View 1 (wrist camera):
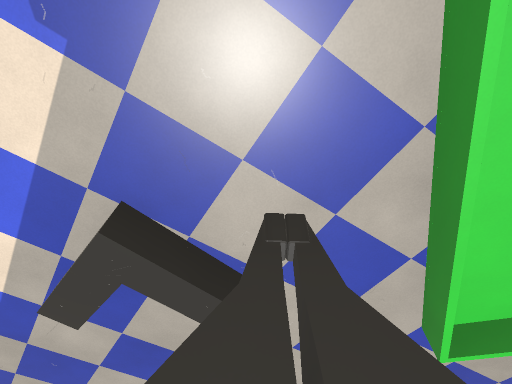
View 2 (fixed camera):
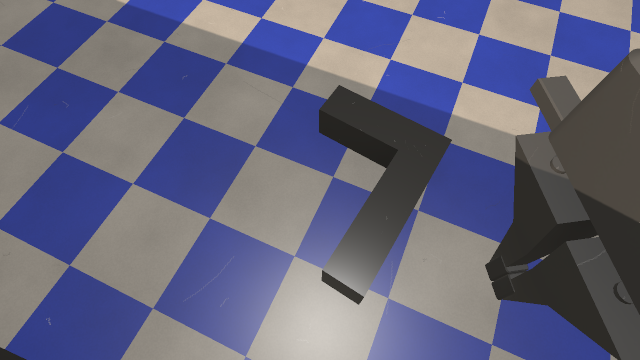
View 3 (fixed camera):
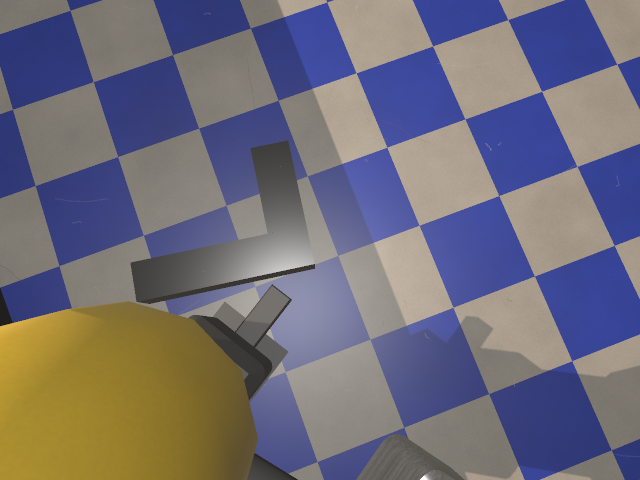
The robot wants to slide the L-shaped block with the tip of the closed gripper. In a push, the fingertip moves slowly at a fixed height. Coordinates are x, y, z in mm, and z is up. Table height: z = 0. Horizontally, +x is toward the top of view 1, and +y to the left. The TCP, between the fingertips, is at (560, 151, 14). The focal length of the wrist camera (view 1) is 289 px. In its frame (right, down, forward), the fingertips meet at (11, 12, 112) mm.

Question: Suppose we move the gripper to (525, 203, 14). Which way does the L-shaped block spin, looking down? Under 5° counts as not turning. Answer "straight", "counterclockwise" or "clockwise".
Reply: straight

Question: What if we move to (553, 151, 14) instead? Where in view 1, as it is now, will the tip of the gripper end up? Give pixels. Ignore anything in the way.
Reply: (283, 235)
